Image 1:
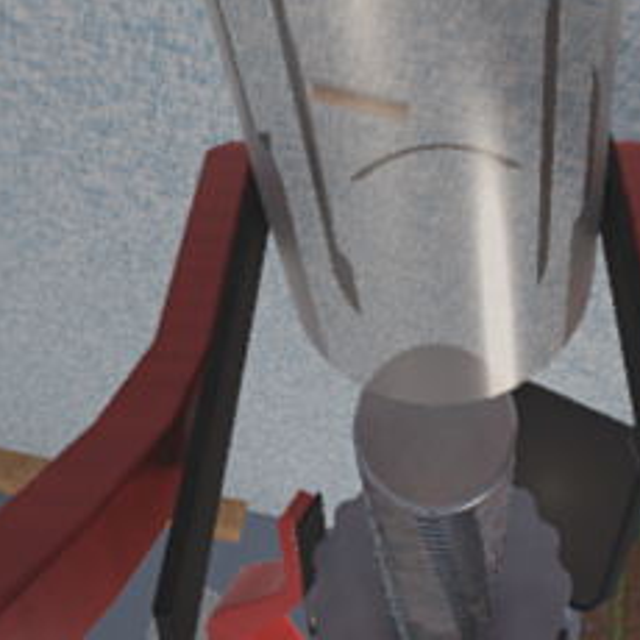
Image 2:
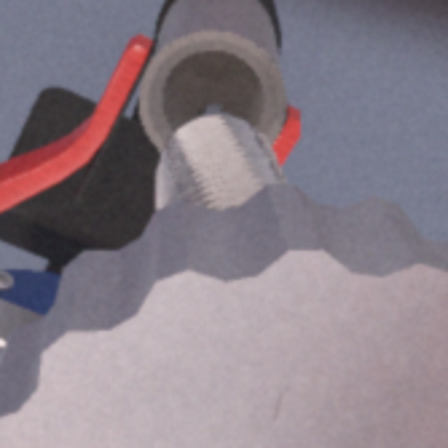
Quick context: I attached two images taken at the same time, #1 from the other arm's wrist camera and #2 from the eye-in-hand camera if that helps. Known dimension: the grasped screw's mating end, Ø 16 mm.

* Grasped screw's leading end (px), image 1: [435, 421]

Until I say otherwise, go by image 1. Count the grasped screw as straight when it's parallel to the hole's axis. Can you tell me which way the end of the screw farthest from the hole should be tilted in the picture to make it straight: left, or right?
Right

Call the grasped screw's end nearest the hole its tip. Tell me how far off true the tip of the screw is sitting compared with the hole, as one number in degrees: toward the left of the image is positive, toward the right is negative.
-2.0°
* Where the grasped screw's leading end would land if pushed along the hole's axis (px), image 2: [220, 116]

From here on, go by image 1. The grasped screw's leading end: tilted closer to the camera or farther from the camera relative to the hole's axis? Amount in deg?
Closer, 4.2°

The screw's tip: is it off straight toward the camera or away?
Toward, by 4.2°.
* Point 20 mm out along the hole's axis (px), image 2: [210, 139]
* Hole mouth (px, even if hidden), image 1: [440, 253]
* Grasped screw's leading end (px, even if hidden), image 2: [217, 170]
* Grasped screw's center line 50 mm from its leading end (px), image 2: [248, 326]
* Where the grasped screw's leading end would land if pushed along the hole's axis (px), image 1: [416, 269]
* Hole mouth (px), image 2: [213, 103]

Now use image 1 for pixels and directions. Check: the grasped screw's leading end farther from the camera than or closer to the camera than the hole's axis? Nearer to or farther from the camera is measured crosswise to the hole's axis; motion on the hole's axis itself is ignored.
Closer
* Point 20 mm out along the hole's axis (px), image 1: [451, 371]

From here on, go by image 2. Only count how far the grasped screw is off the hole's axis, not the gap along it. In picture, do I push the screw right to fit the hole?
No

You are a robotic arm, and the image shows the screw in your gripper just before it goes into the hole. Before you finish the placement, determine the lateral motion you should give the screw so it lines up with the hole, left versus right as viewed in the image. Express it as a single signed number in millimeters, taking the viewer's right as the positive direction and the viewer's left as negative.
-1 mm

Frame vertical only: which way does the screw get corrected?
Toward the top

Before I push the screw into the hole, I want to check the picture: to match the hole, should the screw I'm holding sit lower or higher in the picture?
higher
